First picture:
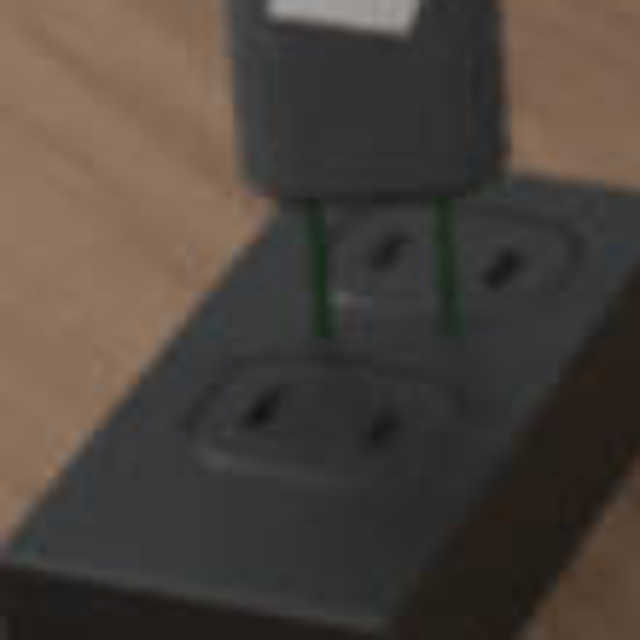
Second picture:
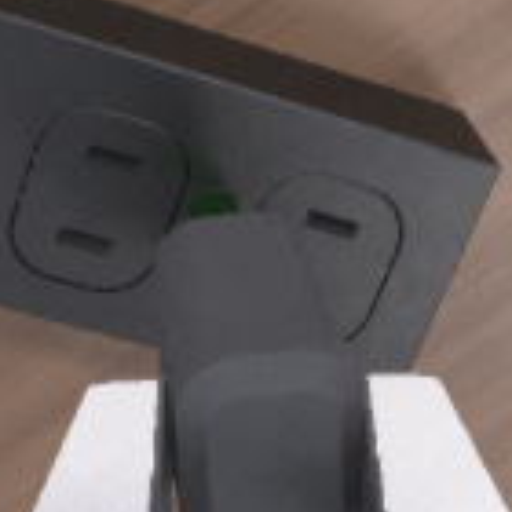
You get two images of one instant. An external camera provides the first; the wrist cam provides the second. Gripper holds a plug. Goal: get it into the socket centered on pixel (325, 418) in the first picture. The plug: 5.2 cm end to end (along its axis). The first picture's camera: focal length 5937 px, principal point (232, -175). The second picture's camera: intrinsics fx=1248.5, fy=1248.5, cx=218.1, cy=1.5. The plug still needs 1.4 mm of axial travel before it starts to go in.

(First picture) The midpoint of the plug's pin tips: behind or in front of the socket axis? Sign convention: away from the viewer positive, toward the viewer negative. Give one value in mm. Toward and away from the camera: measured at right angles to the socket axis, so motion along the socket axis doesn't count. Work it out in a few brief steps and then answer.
The first picture: tip at (388, 323), socket at (325, 418)
The second picture: tip at (212, 239), socket at (99, 201)
Let g be the gap along the axis, d the offset away from the first picture's camera, and s the offset to the right in the first picture
s ≈ 7.0 mm
In the first picture it looks 9.0 mm out along the axis: 0.85 g + 0.53 d = 9.0
In the second picture it looks 15.6 mm across the axis (right is positive): 0.99 d + 0.15 s = 15.6
Solving: g = 1.4 mm, d = 14.7 mm
So: 14.7

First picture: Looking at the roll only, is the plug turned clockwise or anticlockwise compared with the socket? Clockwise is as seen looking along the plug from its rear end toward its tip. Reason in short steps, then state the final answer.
Across its tip, its midline runs from (317, 327) to (458, 319)
Matched to the socket, that would run from (323, 313) to (453, 332)
So it's rolled about 23° anticlockwise
So: Anticlockwise

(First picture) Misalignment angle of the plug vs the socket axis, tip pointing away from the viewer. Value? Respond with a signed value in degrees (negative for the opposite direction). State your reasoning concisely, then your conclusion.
If it were straight, the plug would be seen about 59° from end-on
It's seen about 62° from end-on
Its rear end leans 62 - 59 = 3° away from the viewer, so its tip points toward the viewer
So: -3
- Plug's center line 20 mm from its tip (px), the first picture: (374, 145)
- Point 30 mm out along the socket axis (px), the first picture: (303, 152)
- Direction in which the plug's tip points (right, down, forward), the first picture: [0.08, 0.91, 0.40]
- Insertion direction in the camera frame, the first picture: [0.08, 0.89, 0.44]
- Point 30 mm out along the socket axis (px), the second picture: (95, 321)
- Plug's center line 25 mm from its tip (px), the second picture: (238, 339)
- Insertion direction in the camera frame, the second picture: [-0.08, -0.30, 0.95]
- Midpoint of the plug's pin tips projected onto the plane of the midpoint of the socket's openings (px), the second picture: (212, 234)
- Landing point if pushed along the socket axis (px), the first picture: (389, 335)

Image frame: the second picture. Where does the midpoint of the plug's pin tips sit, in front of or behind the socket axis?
Behind
